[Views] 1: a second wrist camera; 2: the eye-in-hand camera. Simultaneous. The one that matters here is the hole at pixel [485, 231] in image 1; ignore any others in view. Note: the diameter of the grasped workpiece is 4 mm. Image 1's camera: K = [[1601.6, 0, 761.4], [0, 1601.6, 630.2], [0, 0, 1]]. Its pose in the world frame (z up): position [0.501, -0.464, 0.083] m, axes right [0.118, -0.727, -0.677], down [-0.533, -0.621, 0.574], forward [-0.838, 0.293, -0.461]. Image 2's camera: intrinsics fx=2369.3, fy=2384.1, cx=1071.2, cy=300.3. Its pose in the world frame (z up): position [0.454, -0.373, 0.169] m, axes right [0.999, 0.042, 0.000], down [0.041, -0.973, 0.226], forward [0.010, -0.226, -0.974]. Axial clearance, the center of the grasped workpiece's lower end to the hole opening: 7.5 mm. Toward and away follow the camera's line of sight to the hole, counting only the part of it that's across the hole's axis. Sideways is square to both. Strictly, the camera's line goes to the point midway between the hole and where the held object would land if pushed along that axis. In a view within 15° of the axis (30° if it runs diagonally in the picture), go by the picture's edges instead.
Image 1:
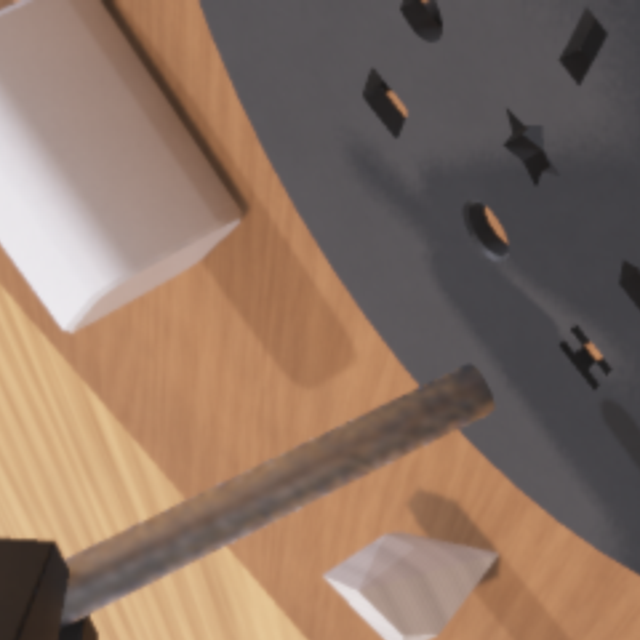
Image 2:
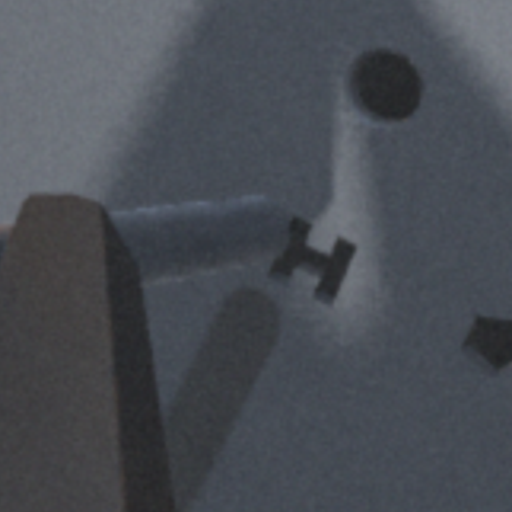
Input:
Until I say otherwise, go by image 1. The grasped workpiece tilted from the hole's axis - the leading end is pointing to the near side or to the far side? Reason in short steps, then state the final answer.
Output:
If it were straight, the grasped workpiece would be seen about 65° from end-on
It's seen about 70° from end-on
Its back end leans 70 - 65 = 5° to the far side, so its leading end points to the near side
Answer: near side
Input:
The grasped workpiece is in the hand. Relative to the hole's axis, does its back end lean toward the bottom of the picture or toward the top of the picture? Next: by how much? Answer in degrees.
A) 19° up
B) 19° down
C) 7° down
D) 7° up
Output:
D
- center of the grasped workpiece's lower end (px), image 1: (479, 388)
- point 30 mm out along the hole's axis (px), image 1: (146, 437)
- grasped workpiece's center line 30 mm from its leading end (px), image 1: (101, 574)
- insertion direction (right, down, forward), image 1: [0.68, -0.57, 0.46]
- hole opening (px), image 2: (384, 89)
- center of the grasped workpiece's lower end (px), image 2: (257, 230)
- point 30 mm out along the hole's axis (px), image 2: (213, 174)
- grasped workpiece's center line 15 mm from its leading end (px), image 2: (160, 244)
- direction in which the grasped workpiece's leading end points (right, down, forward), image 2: [0.00, -0.08, 1.00]
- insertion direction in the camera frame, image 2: [0.00, -0.23, 0.97]
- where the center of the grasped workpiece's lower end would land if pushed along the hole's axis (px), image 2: (297, 206)
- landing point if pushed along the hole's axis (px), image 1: (553, 338)
